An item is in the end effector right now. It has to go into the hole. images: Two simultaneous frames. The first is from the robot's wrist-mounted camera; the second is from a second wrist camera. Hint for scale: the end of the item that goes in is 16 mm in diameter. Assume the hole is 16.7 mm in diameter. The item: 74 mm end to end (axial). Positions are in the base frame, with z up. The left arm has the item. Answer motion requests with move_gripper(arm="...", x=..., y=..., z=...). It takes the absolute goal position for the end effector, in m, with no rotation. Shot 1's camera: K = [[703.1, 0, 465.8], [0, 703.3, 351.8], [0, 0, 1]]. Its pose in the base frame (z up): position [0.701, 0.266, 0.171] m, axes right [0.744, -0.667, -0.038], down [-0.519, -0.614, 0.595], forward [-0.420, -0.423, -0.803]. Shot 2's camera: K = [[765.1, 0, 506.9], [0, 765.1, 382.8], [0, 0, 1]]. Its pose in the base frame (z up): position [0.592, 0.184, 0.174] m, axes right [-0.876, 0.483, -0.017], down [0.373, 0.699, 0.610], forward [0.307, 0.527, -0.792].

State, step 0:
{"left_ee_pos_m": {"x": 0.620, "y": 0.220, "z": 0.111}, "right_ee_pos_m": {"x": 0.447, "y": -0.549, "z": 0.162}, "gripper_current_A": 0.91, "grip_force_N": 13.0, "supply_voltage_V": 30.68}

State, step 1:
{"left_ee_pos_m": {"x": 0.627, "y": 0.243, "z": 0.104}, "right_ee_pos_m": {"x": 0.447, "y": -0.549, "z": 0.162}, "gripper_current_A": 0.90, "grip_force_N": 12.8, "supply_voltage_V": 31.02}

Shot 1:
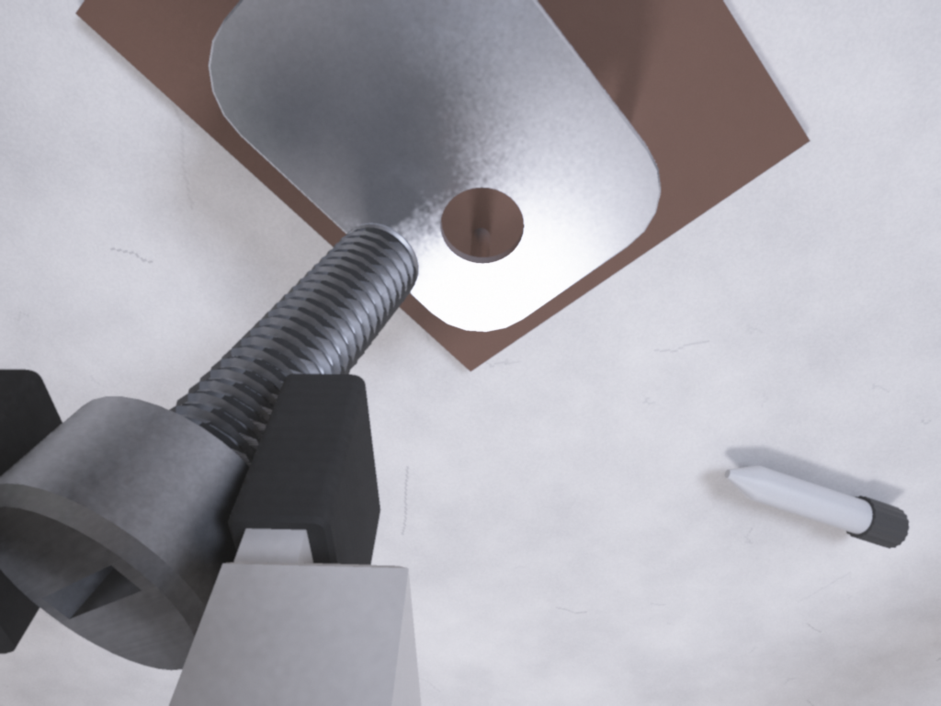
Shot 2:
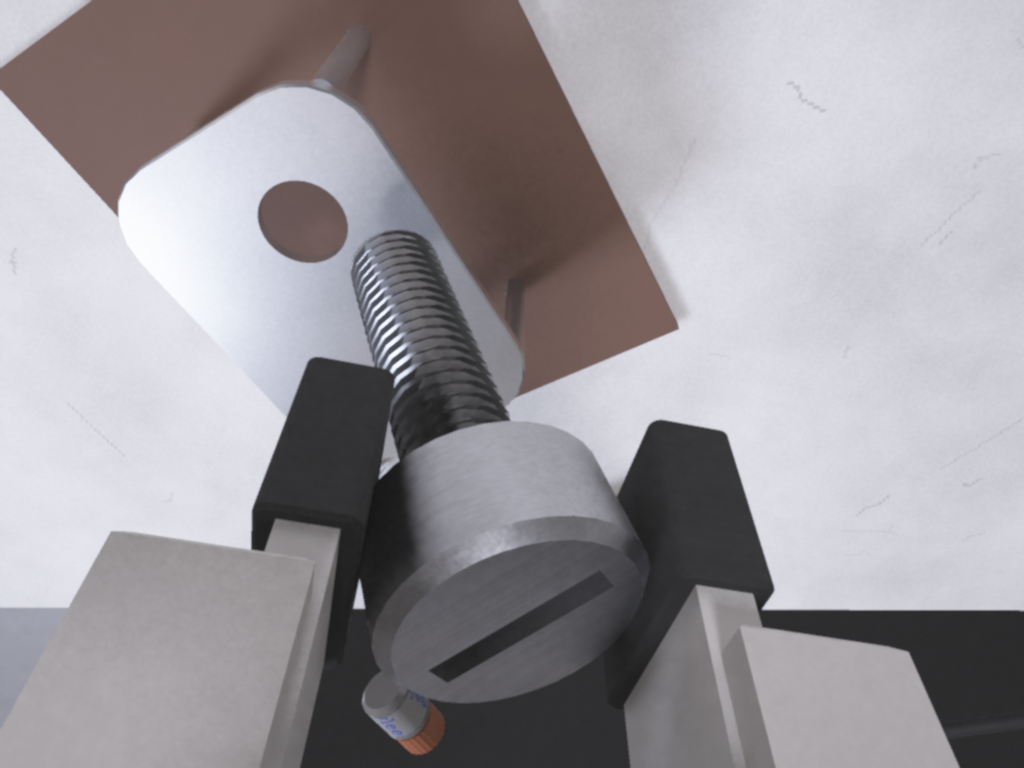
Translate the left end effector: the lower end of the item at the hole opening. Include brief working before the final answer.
Now at {"x": 0.627, "y": 0.243, "z": 0.104}
Move by {"x": 0.015, "y": -0.011, "z": -0.011}
x: 0.627 + 0.015 = 0.642
y: 0.243 - 0.011 = 0.232
z: 0.104 - 0.011 = 0.093
So: move_gripper(arm="left", x=0.642, y=0.232, z=0.093)
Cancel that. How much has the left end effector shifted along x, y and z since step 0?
{"x": 0.007, "y": 0.023, "z": -0.007}
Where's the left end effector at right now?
{"x": 0.627, "y": 0.243, "z": 0.104}
